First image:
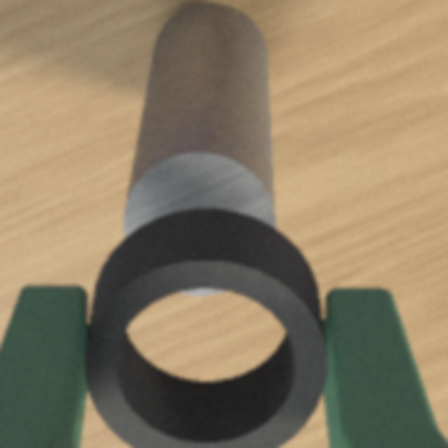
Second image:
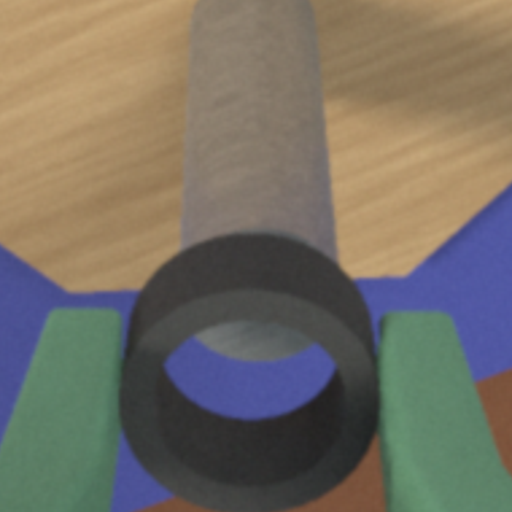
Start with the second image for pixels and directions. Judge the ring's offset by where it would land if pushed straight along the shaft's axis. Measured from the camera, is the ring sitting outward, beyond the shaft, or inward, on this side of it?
Inward
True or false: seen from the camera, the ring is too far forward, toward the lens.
True
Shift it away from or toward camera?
Away
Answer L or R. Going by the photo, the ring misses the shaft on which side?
L
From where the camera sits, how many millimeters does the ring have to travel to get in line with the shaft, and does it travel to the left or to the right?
1 mm, to the right
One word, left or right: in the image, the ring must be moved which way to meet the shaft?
right
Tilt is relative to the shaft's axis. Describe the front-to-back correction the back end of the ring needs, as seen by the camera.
Leaning away from the camera
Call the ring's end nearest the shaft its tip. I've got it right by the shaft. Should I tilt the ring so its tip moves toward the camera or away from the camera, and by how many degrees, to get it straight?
Tip toward the camera, 6°
